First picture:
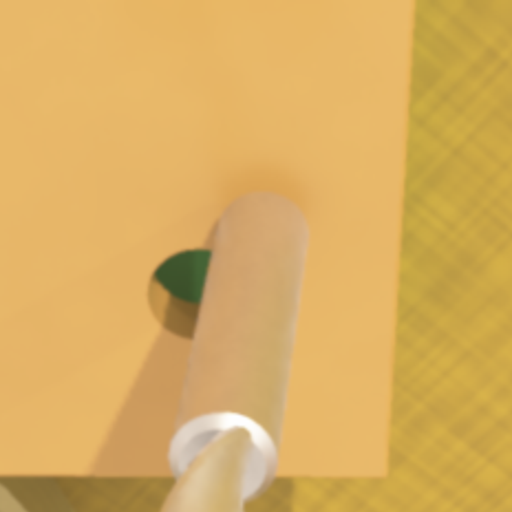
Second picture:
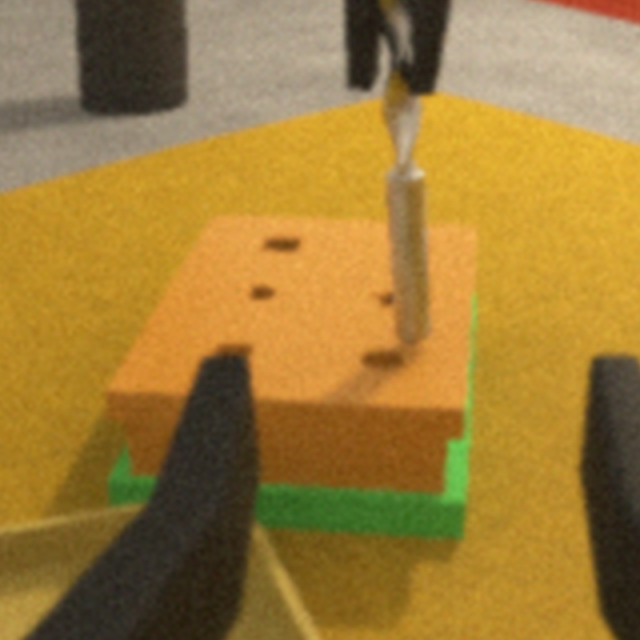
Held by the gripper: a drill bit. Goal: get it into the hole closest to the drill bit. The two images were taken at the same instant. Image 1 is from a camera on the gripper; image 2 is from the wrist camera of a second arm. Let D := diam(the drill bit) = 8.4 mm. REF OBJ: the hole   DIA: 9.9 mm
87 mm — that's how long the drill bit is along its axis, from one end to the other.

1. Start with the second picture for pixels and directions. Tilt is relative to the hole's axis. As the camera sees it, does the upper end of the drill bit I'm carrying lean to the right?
No
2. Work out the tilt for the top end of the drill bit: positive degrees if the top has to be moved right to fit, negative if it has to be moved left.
+4°
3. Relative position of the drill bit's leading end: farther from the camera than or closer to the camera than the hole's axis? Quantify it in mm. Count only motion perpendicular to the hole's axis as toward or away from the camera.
8 mm farther
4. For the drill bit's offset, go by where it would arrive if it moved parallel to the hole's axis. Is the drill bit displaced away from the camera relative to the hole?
Yes
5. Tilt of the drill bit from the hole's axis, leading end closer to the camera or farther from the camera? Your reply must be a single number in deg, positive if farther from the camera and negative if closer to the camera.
-1
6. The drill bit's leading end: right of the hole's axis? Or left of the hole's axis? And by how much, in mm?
7 mm right
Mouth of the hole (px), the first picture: [198, 295]
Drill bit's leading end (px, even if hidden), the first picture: [263, 229]
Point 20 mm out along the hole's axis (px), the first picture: [191, 407]
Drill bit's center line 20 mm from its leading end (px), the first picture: [244, 339]
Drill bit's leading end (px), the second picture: [413, 337]
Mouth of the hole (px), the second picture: [382, 359]
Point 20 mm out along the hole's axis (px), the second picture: [384, 276]
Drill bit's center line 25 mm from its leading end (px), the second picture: [407, 233]
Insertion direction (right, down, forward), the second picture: [-0.03, 0.87, 0.50]
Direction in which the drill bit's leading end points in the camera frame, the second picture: [0.04, 0.87, 0.49]
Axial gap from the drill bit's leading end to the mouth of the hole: 2 mm
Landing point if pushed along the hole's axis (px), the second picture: [412, 346]
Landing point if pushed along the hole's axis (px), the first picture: [263, 218]
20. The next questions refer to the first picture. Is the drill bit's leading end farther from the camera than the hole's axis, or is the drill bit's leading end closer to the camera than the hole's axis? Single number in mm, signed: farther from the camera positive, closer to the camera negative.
-8
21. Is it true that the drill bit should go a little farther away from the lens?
Yes
